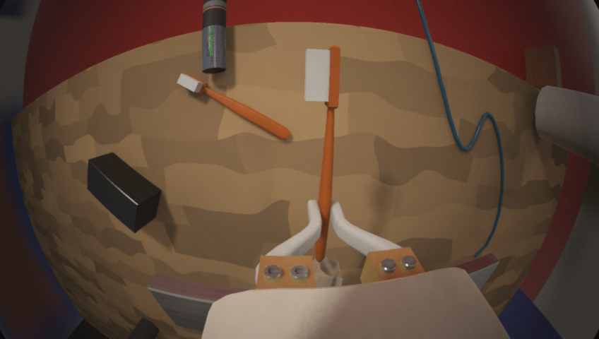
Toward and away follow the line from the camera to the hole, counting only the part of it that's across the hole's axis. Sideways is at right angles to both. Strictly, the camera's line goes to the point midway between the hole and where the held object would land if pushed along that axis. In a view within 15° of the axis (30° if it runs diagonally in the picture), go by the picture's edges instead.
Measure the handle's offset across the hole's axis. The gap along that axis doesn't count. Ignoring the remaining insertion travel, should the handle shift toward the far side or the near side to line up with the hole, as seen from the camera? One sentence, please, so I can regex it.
It should shift toward the far side.
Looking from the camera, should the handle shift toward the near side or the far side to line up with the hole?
Far side
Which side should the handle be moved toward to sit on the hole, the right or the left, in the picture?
right
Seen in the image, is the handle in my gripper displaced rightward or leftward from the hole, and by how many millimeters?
Leftward, 8.3 mm
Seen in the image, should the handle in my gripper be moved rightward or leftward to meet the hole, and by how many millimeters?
Rightward, 8.3 mm
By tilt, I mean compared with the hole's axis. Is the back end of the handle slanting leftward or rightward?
It slants leftward.
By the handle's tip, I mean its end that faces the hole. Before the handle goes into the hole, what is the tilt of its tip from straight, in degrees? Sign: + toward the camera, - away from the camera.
-13.4°
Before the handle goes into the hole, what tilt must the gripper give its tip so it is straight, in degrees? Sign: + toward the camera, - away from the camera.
+13.4°
